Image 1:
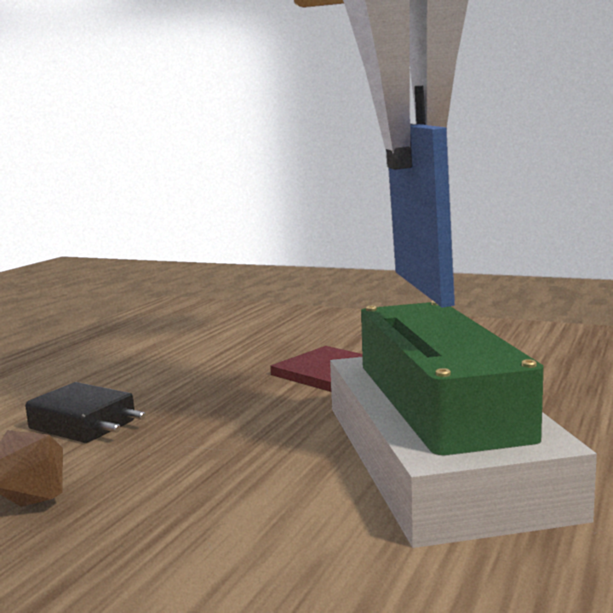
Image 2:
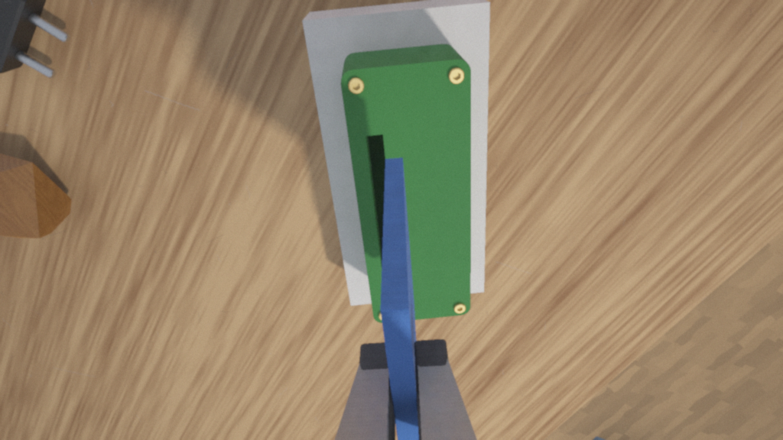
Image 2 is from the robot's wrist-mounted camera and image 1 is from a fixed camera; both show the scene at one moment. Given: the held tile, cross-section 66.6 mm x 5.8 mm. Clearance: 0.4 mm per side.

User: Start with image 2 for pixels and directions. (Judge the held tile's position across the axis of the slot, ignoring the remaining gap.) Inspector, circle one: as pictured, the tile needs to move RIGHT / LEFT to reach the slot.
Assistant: Left

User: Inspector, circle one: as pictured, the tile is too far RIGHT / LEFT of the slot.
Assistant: Right

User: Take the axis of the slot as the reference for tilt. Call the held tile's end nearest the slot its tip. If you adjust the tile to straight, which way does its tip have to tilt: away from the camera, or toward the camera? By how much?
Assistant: Away from the camera, 2 degrees

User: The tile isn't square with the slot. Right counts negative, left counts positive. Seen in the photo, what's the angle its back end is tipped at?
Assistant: 3°

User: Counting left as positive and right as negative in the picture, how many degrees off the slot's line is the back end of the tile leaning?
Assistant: 3°

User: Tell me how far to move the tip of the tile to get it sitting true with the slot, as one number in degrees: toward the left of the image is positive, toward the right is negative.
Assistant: 3°
